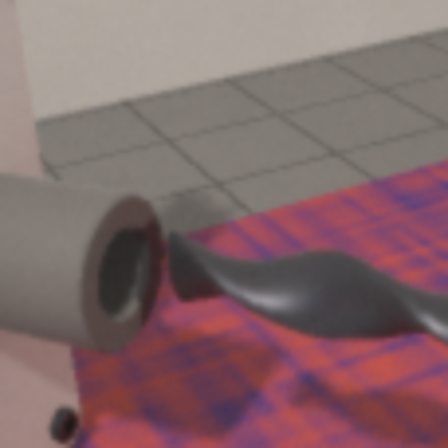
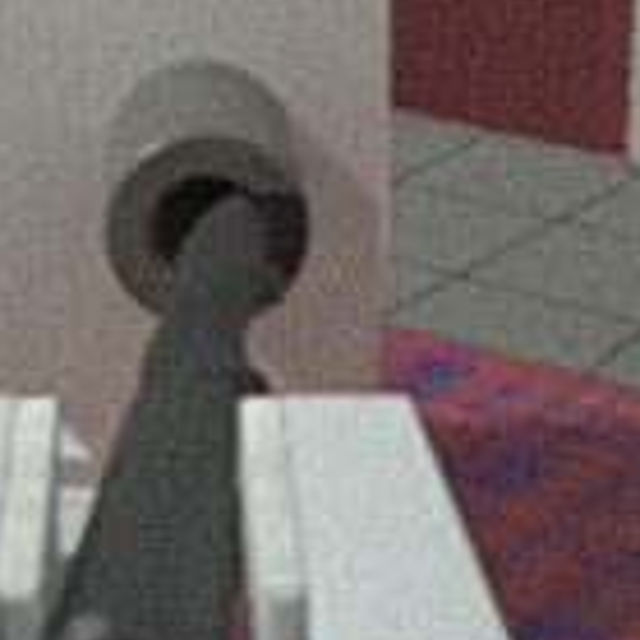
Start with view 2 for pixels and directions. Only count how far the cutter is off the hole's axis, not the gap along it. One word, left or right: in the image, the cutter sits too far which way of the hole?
right

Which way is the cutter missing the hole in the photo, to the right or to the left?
It's missing it to the right.

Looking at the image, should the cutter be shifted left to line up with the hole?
Yes

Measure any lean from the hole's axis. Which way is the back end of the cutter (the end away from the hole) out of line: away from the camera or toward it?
Toward it

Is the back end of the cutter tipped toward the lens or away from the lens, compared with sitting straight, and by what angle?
Toward the lens, 5°

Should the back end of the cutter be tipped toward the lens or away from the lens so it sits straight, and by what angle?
Away from the lens, 5°

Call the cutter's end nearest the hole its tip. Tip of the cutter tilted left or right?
Right

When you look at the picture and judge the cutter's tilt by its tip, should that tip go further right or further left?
The tip should go further left.
